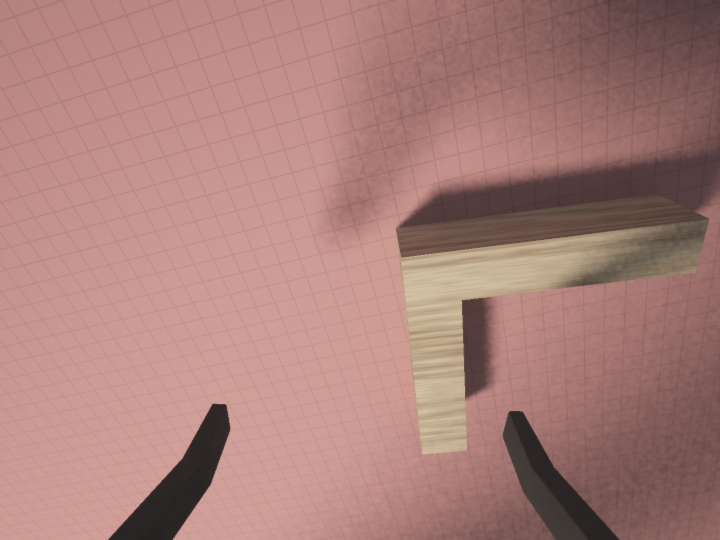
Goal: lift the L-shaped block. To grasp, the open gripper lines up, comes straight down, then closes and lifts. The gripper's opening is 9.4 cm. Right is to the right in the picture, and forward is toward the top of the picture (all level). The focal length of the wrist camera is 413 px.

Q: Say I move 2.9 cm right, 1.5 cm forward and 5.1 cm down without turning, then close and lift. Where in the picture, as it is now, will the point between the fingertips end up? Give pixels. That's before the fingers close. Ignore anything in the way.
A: (432, 302)

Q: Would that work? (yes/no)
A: yes

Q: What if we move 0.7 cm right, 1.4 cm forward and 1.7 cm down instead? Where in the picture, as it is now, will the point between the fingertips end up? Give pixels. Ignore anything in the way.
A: (386, 356)

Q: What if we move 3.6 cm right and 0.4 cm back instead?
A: (472, 430)

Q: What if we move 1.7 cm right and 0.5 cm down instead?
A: (415, 409)

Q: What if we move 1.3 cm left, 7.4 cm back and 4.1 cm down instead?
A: (340, 461)

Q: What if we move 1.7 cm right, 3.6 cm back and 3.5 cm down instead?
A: (402, 416)

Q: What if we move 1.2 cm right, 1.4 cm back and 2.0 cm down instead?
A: (397, 407)

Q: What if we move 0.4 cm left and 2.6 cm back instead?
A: (356, 471)
